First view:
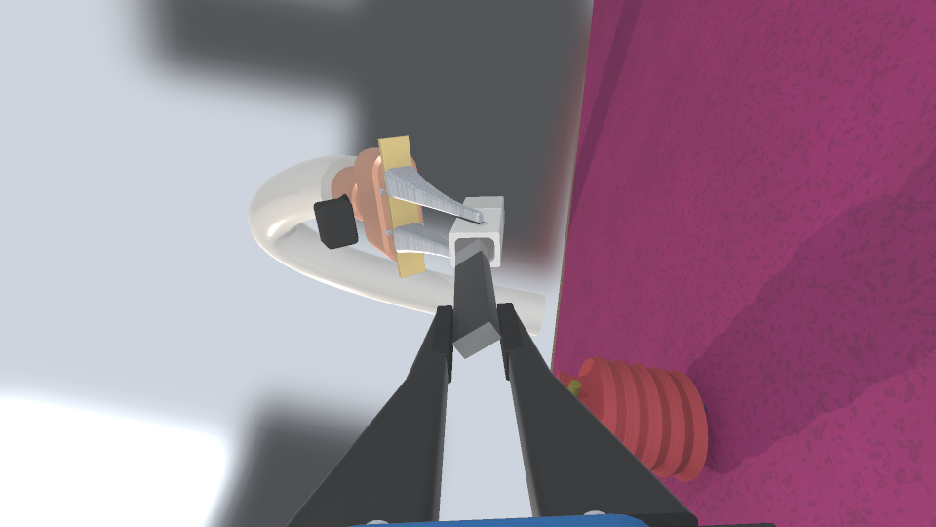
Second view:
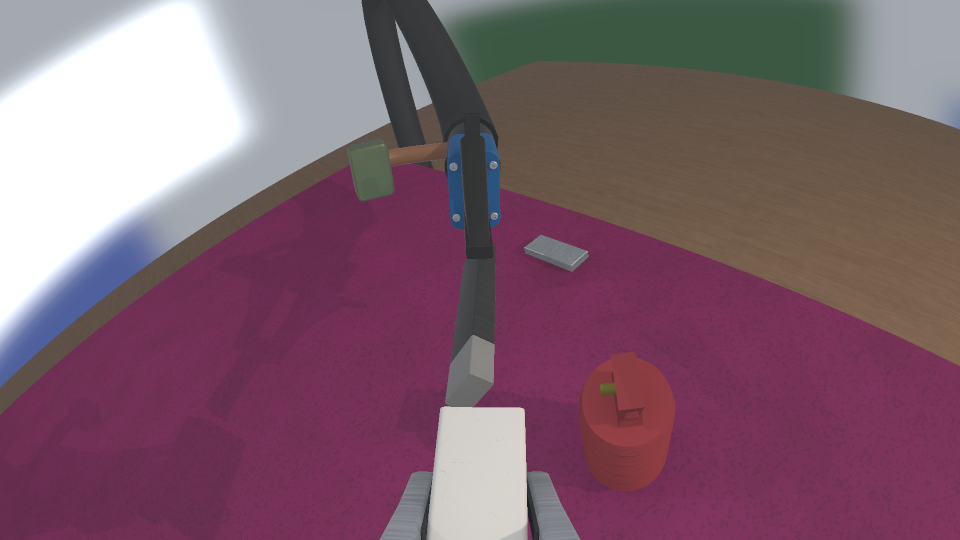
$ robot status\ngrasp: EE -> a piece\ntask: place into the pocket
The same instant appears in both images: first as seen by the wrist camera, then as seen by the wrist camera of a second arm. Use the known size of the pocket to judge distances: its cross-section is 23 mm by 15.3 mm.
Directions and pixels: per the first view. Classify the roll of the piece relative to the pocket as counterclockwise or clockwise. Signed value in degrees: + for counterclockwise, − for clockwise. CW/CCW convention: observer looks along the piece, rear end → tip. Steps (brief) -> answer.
Across its tip, its midline runs from [459, 259] to [483, 244]
Matched to the pocket, that would run from [457, 252] to [486, 251]
So it's rolled about 31° counterclockwise
Answer: 31

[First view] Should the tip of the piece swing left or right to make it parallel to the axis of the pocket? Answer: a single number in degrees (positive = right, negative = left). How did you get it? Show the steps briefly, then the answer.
Tip at [471, 251]
50 mm back along its center line: [474, 295]
If it were straight, that would be at [459, 296]
The difference has a component of 14.0 px right
At about 2.34 px/mm, that's 14.0 / 2.34 = 6.0 mm
Its rear end leans asin(6.0 / 50) = 7° that way, so its tip points left
Answer: 7

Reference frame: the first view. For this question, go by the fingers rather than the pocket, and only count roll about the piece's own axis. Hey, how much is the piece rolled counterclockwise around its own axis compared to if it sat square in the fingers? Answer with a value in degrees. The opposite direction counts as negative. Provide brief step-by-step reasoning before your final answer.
Across its tip, its midline runs from [459, 259] to [483, 244]
Square in the fingers, that would run from [457, 252] to [486, 251]
So it's rolled about 31° counterclockwise
Answer: 31

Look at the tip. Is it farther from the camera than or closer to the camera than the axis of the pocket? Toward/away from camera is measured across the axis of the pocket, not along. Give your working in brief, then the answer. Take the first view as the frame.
The first view: tip at [471, 251], pocket at [474, 250]
The second view: tip at [468, 394], pocket at [483, 435]
Let g be the gap along the axis, d the offset away from the first view's camera, and s the offset to the right in the first view
s ≈ -1.5 mm
In the first view it looks 1.2 mm out along the axis: 0.39 g + 0.92 d + 0.01 s = 1.2
In the second view it looks 12.3 mm out along the axis: 0.87 g + 0.16 d - 0.47 s = 12.3
Solving: g = 14.2 mm, d = -4.7 mm
Answer: Closer

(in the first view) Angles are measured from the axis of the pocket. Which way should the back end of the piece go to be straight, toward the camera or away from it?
Away from the camera, by 2°.

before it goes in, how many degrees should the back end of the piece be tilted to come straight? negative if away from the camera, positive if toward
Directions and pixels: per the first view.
-2°

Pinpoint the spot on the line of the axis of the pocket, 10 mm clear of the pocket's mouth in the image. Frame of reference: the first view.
[473, 257]

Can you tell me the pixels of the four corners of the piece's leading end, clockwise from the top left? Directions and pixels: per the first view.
[455, 253], [479, 238], [488, 249], [463, 265]

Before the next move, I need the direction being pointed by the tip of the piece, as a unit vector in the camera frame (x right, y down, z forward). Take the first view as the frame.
[-0.01, -0.40, 0.92]

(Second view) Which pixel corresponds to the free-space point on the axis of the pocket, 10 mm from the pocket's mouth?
[484, 406]

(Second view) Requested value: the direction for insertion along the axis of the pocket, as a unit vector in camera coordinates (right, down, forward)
[-0.04, 0.62, -0.78]

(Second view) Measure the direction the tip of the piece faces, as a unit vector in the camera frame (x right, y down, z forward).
[-0.04, 0.52, -0.85]

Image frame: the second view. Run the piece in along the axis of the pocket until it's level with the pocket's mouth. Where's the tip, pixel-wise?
[465, 435]

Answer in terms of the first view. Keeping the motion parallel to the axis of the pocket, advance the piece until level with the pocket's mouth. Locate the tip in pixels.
[474, 242]

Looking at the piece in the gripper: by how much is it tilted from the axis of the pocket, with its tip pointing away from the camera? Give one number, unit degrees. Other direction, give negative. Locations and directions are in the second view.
-7

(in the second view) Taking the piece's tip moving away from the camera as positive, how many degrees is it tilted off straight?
-7°

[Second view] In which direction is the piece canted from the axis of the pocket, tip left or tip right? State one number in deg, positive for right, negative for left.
0
